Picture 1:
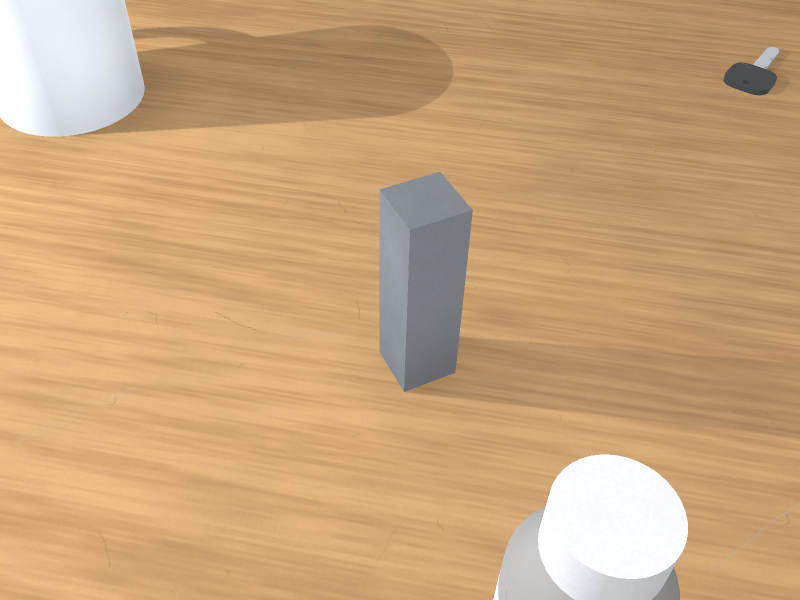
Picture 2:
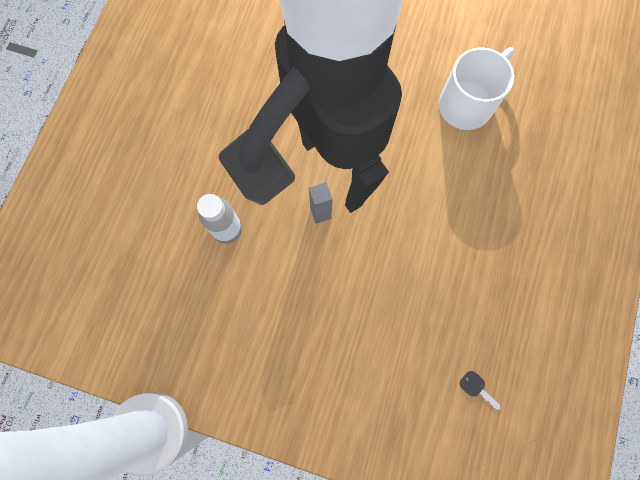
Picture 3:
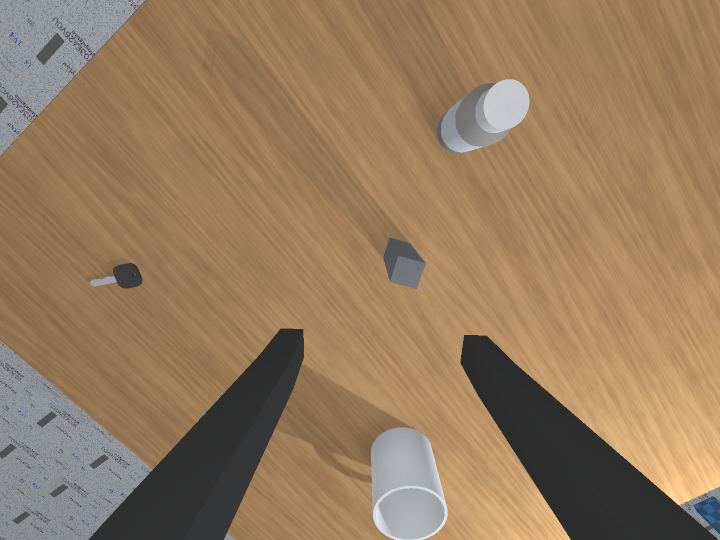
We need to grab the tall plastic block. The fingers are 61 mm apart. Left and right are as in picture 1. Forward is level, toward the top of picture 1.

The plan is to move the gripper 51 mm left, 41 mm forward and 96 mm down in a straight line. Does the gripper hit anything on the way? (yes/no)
no
